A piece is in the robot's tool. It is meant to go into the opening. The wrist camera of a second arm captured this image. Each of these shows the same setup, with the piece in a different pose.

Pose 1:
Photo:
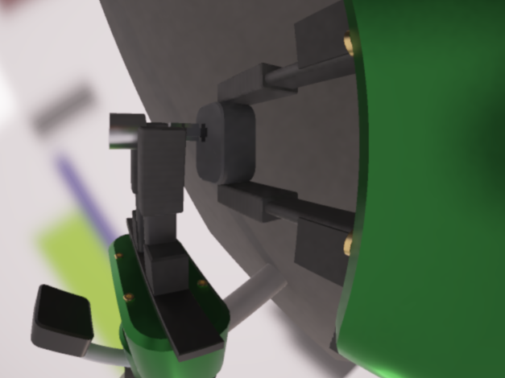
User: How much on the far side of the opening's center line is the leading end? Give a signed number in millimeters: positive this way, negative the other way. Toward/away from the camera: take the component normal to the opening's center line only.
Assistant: 0

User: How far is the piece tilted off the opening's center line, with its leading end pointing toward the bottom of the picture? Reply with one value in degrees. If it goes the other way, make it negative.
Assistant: 0

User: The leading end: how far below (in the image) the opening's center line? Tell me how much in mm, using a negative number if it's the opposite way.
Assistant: 0

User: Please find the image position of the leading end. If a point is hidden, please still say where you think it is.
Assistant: (197, 132)

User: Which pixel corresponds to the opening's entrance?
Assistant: (203, 132)

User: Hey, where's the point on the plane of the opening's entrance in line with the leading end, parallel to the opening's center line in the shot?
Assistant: (203, 132)

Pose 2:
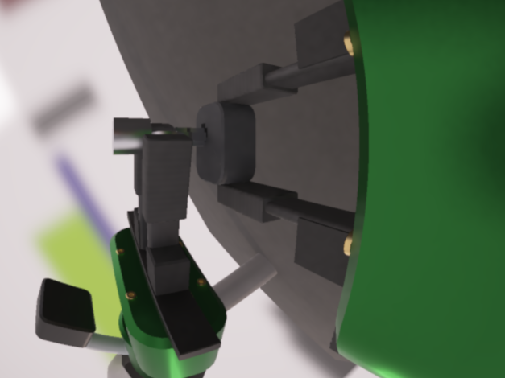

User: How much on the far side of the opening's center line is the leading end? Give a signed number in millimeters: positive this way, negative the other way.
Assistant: -3

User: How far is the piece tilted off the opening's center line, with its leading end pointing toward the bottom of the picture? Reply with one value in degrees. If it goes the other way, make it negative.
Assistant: 0

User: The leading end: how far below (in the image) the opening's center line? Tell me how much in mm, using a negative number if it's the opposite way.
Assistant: 2

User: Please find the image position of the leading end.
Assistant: (202, 137)

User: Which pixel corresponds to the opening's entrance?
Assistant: (203, 132)

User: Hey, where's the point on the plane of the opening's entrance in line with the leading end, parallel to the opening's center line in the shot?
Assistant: (205, 137)

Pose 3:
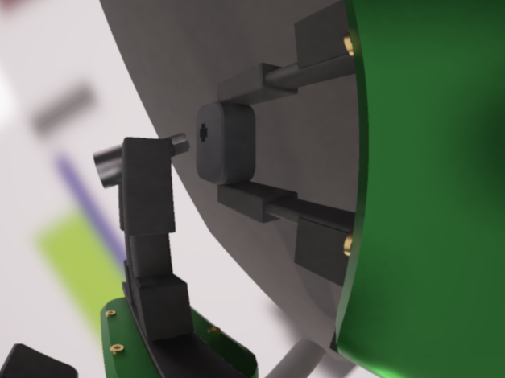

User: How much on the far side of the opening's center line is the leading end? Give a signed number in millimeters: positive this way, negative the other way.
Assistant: -2

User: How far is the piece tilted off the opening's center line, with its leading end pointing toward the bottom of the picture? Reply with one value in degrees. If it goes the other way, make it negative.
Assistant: -17

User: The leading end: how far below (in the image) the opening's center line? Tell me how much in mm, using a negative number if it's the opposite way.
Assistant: 4

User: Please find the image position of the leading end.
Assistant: (185, 141)

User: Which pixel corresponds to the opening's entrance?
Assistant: (203, 132)

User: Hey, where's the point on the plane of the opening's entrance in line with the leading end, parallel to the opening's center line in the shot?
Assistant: (205, 141)
